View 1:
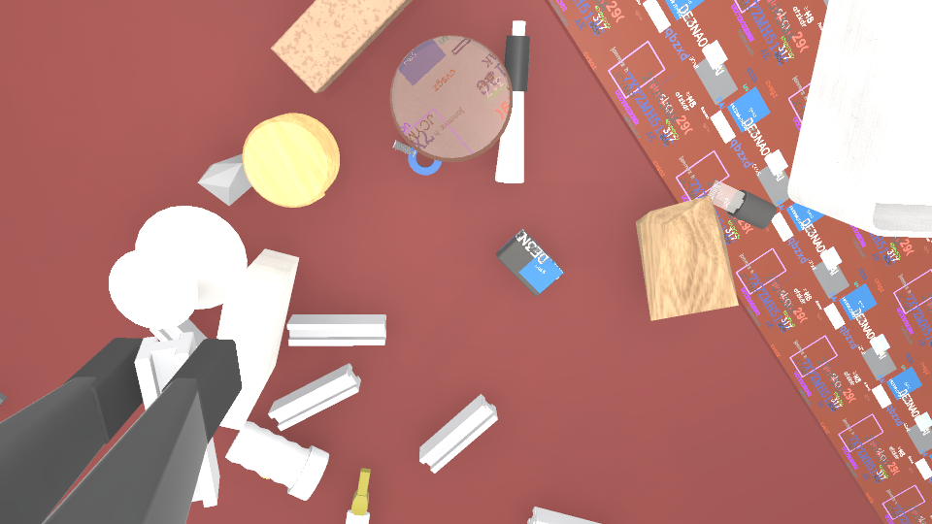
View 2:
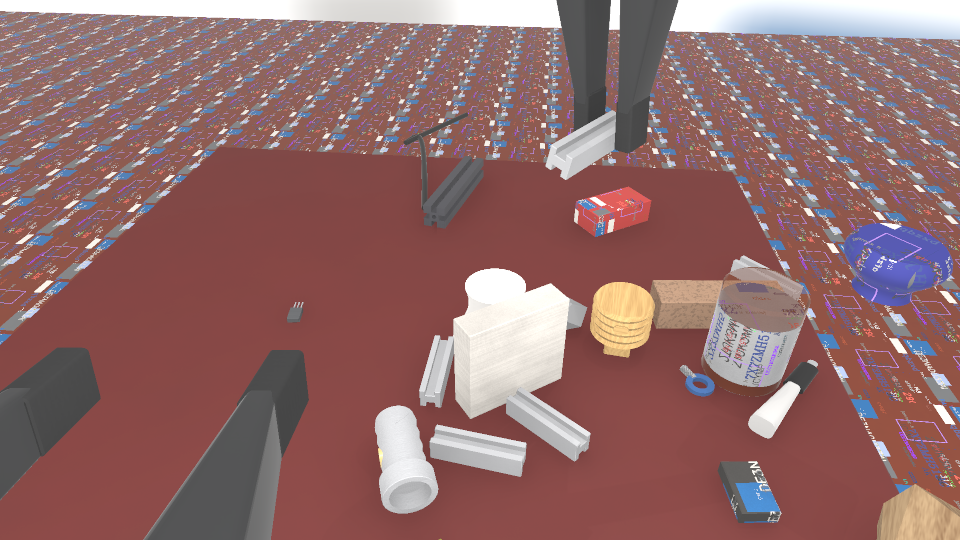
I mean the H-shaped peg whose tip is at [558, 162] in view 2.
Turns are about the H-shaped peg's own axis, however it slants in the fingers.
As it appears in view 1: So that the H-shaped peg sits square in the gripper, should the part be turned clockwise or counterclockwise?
clockwise
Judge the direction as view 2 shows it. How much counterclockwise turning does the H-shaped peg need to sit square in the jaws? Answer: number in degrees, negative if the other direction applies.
+18
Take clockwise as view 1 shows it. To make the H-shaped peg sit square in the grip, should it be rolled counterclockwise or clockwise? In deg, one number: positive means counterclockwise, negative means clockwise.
-18
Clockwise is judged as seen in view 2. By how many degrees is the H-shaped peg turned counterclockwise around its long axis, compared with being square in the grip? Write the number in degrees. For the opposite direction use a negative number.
-18
